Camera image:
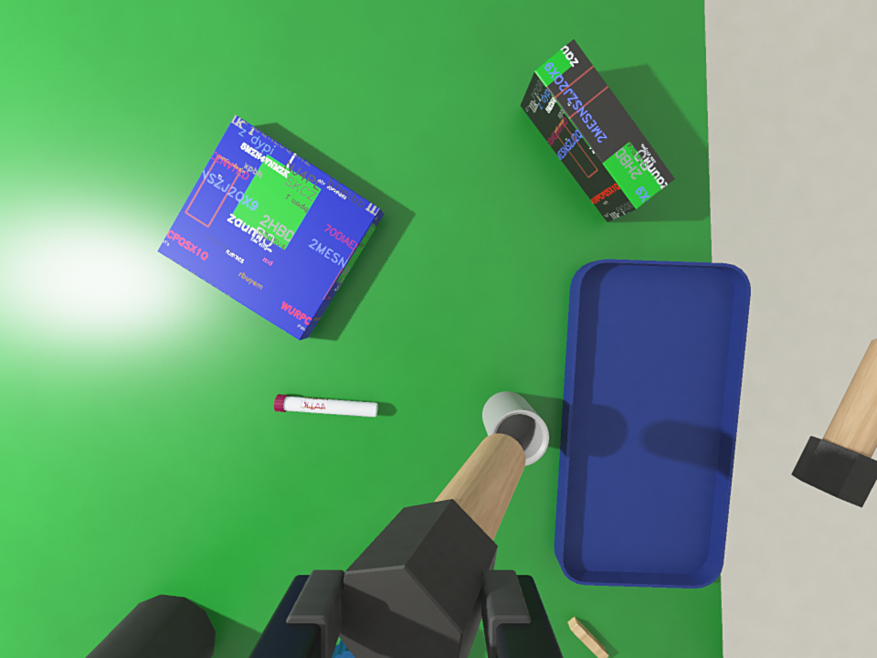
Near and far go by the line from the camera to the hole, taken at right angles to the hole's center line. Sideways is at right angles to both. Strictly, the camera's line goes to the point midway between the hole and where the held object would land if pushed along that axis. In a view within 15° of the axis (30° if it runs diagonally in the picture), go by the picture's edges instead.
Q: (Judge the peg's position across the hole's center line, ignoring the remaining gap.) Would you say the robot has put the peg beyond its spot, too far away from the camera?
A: No

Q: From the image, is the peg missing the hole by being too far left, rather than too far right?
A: Yes

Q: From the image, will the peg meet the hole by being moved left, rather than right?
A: No

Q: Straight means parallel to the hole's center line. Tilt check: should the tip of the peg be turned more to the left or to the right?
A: left

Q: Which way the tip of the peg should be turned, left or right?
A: It should be turned to the left.

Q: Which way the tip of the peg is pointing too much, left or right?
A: It points too much to the right.
